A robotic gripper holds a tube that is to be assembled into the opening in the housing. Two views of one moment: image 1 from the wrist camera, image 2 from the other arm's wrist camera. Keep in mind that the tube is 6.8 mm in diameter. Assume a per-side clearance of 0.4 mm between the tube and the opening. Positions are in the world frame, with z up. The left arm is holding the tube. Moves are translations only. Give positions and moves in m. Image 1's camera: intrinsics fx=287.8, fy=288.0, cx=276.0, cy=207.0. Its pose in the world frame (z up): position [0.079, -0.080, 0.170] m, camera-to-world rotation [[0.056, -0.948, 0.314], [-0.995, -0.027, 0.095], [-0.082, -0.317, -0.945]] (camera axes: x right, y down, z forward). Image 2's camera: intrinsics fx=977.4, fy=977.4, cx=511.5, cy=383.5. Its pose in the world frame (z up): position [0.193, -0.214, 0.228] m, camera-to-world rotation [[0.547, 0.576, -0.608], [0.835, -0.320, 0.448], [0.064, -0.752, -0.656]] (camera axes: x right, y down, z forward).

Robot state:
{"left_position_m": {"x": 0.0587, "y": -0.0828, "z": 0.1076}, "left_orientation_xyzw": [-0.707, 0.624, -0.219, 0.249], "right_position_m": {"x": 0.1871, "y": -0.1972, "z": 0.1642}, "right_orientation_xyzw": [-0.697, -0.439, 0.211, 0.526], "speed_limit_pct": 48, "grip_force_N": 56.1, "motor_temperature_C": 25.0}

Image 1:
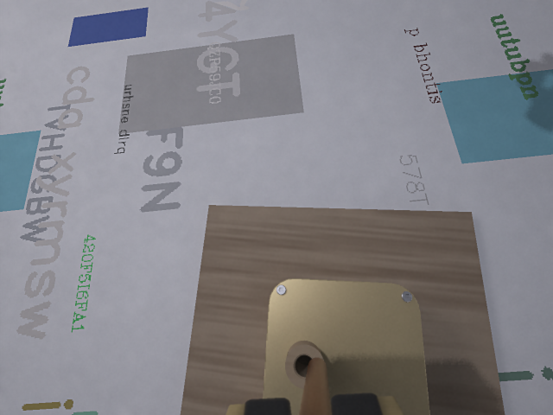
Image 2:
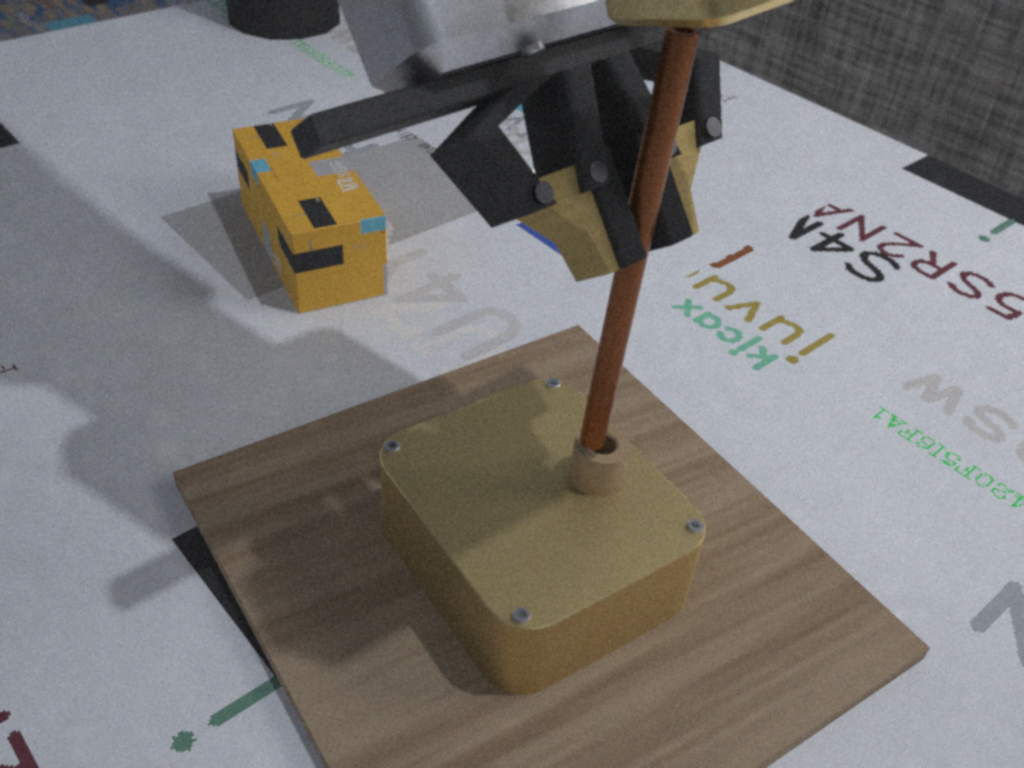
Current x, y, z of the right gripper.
{"x": 0.1871, "y": -0.1972, "z": 0.1642}
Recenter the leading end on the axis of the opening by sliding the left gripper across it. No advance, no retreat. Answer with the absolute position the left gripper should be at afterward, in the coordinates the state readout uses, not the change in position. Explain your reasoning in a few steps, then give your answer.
Now at {"x": 0.0587, "y": -0.0828, "z": 0.1076}
Move by {"x": -0.0005, "y": 0.0045, "z": 0.0000}
x: 0.0587 - 0.0005 = 0.0582
y: -0.0828 + 0.0045 = -0.0783
z: 0.1076 + 0.0000 = 0.1076
Final answer: {"x": 0.0582, "y": -0.0783, "z": 0.1076}
